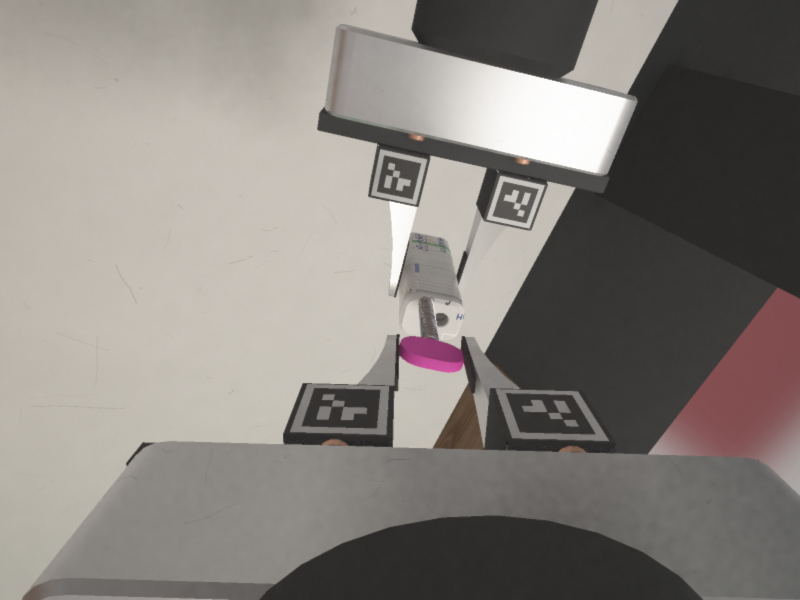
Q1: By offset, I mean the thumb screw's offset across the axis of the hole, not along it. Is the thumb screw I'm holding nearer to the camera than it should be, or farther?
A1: It's nearer than it should be.
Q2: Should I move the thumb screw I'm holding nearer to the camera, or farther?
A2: I should move it farther.
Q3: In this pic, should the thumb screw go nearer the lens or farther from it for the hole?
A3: Farther
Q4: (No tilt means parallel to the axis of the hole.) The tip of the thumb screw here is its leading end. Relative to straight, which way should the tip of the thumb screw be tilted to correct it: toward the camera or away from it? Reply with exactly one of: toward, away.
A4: toward
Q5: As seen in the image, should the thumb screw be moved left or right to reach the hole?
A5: Right
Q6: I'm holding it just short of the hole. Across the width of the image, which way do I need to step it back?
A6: To the right.
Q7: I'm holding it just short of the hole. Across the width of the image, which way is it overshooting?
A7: To the left.
